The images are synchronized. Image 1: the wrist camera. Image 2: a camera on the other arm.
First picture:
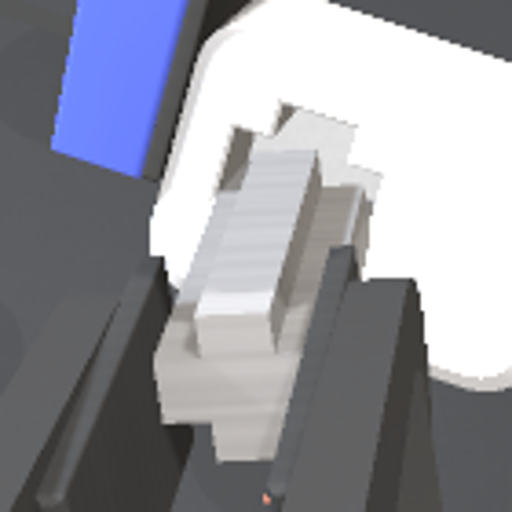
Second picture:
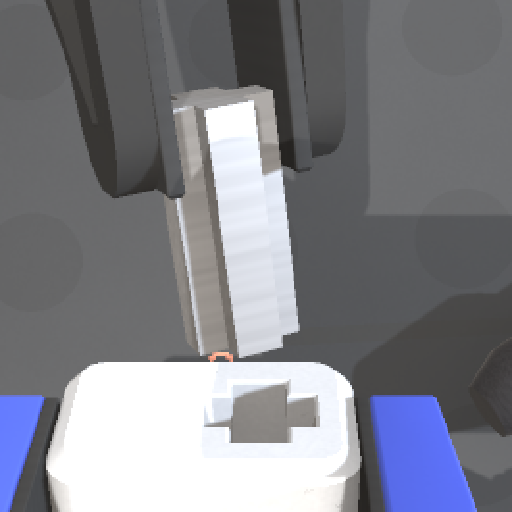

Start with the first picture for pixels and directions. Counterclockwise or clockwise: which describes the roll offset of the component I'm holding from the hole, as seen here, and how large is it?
Counterclockwise, 21°.
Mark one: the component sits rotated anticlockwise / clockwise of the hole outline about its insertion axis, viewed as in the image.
anticlockwise
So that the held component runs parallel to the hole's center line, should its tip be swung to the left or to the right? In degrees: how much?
right, 4°
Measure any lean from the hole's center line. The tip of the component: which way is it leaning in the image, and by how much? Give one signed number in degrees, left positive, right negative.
4°
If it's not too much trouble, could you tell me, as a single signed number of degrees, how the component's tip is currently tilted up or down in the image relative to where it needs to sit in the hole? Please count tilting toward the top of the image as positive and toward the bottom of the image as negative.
+9°
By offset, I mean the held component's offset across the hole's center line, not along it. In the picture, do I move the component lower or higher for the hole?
Move it lower in the picture.
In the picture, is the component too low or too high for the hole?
It's too high in the picture.
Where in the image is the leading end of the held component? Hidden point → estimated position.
[294, 216]
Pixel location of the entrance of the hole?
[298, 188]
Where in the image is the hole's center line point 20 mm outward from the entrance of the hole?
[246, 257]
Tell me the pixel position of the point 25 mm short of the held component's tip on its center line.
[249, 364]
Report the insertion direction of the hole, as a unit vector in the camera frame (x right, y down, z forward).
[0.09, -0.24, 0.97]
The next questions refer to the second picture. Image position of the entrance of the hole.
[258, 409]
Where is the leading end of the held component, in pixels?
[242, 336]
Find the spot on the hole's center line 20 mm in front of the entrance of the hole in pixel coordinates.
[257, 267]
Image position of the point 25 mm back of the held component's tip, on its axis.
[214, 129]
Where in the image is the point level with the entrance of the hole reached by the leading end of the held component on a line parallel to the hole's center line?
[243, 416]
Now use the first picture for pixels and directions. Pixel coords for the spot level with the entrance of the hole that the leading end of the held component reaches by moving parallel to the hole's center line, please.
[321, 178]
